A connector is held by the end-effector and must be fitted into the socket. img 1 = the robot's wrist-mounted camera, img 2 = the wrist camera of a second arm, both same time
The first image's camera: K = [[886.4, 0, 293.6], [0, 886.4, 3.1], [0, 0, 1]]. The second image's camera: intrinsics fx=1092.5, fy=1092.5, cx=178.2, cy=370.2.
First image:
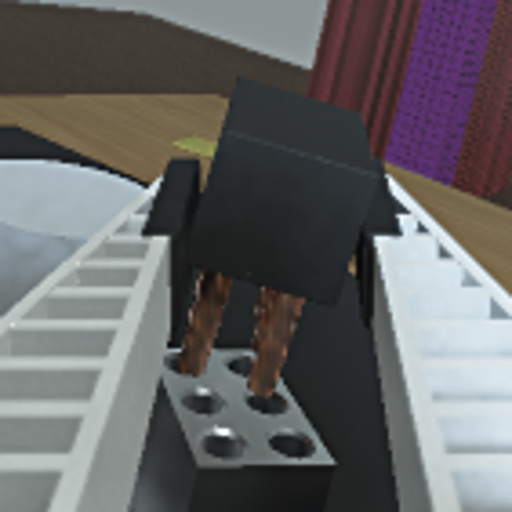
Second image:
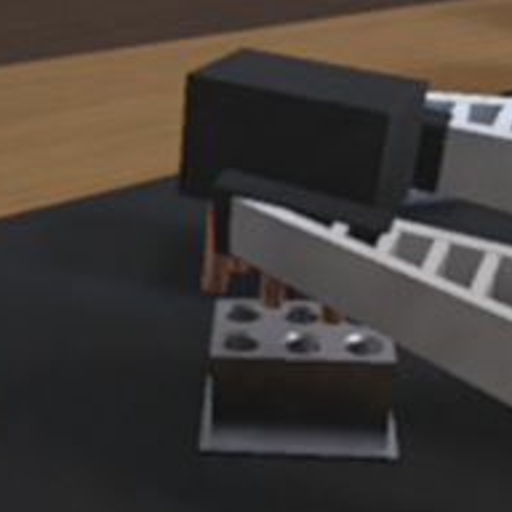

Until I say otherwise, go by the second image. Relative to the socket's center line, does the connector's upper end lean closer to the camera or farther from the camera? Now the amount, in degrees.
Farther, 2°
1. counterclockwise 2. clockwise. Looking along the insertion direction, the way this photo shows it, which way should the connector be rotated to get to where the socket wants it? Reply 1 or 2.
1
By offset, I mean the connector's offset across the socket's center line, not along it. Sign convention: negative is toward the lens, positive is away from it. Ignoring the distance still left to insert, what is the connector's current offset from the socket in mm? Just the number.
-1.7
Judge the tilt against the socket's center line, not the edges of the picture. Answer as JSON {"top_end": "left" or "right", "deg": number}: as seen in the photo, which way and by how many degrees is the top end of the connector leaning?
{"top_end": "right", "deg": 5}
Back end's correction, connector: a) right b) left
b
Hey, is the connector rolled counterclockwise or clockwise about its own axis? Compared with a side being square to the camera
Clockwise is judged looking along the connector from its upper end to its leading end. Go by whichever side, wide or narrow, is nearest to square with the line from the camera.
Clockwise
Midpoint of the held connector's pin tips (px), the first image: [230, 340]
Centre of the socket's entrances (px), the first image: [235, 401]
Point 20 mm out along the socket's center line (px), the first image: [260, 293]
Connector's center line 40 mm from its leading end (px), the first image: [296, 132]
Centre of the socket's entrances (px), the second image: [301, 328]
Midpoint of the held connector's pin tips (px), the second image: [282, 292]
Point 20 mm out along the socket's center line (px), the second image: [306, 237]
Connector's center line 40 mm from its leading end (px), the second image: [308, 89]
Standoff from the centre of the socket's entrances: 8.9 mm
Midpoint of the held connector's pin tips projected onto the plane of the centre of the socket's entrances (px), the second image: [281, 332]
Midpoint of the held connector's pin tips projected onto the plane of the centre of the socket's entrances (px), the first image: [219, 387]
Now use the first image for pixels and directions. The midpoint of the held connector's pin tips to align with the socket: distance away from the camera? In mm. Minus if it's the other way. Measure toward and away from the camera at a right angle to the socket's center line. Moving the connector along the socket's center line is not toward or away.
-3.1
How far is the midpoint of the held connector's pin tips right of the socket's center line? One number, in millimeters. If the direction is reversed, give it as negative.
-3.2
